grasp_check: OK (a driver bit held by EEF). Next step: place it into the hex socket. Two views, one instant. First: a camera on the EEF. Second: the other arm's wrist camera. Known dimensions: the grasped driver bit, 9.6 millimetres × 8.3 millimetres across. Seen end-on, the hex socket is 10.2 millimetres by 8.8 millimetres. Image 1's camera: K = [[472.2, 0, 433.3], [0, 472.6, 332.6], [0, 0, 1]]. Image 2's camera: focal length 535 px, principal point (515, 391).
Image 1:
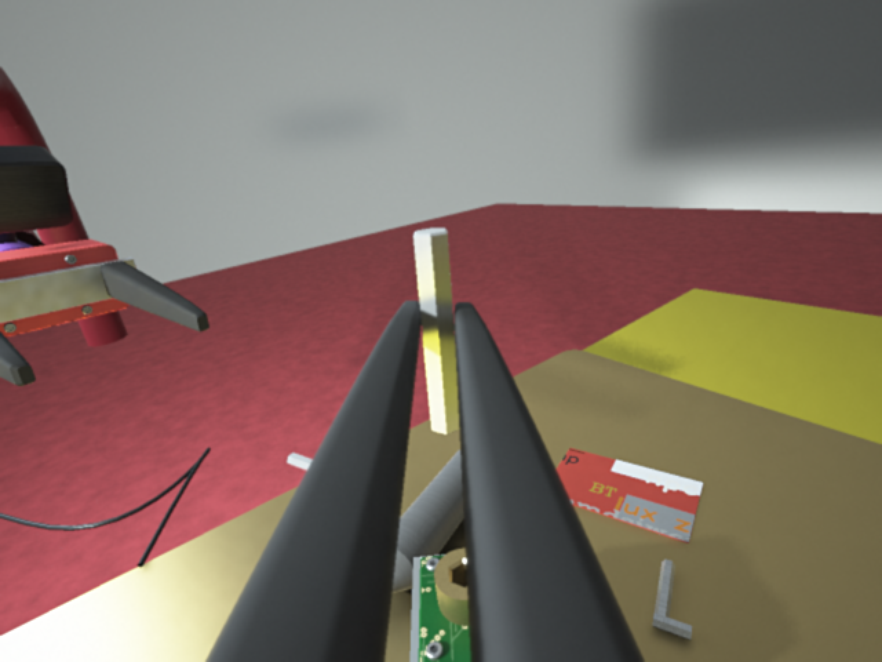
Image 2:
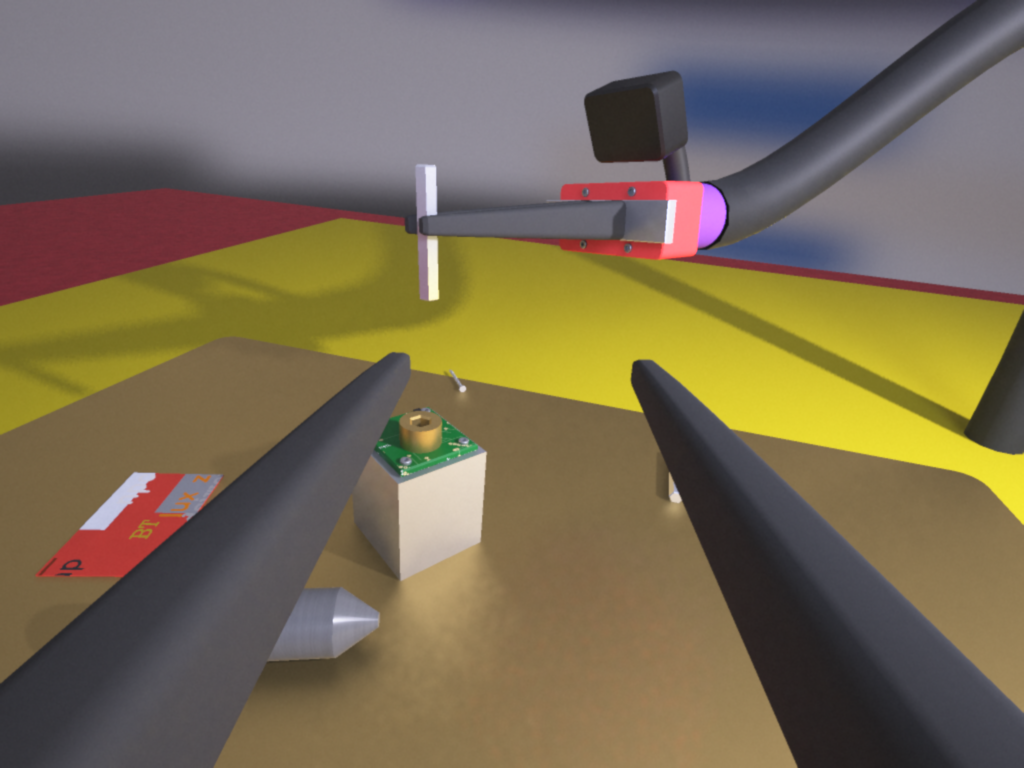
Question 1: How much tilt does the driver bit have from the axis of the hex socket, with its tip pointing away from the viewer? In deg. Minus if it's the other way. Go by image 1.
-0.9
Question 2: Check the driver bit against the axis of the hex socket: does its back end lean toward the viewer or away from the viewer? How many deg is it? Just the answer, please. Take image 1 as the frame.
Away, 0.9 deg
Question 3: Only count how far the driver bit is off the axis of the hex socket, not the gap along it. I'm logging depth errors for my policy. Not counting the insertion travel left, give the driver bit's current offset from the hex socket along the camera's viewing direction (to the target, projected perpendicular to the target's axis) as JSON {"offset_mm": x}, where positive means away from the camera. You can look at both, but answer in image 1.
{"offset_mm": -4.6}
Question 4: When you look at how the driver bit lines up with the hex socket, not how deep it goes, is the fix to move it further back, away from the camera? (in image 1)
Yes
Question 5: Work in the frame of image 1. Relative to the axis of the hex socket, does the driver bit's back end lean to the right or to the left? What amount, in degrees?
Right, 2.3 deg
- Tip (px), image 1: (446, 426)
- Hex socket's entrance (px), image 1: (464, 572)
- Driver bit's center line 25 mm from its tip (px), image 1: (440, 347)
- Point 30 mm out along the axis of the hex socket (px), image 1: (455, 505)
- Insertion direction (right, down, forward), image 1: [0.12, 0.92, 0.37]
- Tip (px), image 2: (429, 298)
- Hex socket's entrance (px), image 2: (420, 420)
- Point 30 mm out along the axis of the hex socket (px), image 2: (420, 367)
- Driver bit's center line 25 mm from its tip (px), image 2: (427, 243)
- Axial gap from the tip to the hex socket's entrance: 63.4 mm
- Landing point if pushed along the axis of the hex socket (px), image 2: (428, 418)
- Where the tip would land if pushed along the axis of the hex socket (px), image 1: (466, 583)
